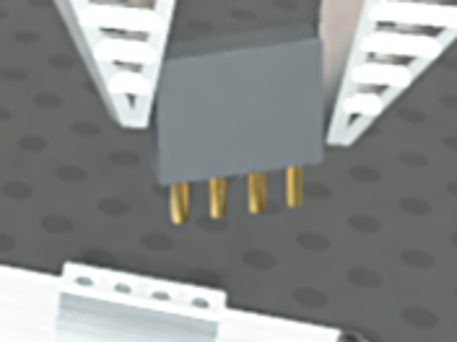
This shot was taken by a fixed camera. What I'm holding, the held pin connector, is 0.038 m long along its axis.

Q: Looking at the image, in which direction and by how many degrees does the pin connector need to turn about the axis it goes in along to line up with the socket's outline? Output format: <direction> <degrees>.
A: clockwise 19
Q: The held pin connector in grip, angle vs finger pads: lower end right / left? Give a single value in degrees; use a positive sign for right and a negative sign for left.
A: 15
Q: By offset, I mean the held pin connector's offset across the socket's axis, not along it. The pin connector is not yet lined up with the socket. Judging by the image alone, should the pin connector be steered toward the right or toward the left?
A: Toward the left
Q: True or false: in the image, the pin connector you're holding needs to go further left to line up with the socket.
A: True
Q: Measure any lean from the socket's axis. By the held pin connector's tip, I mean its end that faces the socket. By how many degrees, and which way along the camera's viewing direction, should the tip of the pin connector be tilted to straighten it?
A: 2° away from the camera
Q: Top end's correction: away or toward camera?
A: toward
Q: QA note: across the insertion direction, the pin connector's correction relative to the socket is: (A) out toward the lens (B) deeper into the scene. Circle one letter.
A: A
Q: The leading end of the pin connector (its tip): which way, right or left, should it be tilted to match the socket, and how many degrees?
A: Left, 11°
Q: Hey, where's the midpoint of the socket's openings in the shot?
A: (142, 289)
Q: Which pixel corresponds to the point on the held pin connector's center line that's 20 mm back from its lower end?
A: (235, 124)
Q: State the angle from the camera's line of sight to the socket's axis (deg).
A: 55
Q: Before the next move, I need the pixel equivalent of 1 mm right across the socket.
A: 4.9
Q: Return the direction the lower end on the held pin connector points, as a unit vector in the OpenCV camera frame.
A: [0.14, 0.88, 0.46]
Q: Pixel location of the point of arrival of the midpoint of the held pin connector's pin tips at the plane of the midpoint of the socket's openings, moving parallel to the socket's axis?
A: (227, 261)
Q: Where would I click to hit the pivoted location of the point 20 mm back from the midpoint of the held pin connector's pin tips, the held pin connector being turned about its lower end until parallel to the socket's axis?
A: (254, 128)
